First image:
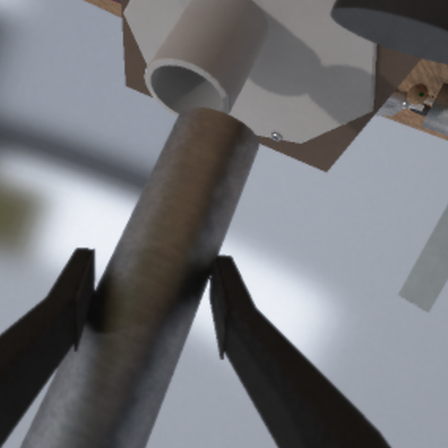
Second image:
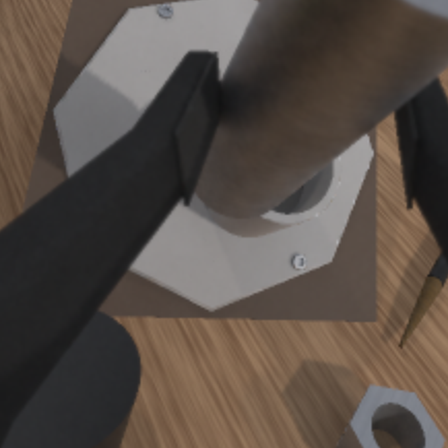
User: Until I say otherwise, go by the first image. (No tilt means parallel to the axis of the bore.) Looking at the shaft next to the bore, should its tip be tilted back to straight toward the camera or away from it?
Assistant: Its tip should be tilted back away from the camera.

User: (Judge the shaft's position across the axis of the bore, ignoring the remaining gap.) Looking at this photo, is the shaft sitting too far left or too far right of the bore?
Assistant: It's sitting too far right.

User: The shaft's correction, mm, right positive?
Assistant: -16.8 mm

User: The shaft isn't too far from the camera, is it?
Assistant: No, it isn't.

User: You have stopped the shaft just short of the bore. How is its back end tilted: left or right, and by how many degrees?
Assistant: Right, 4°
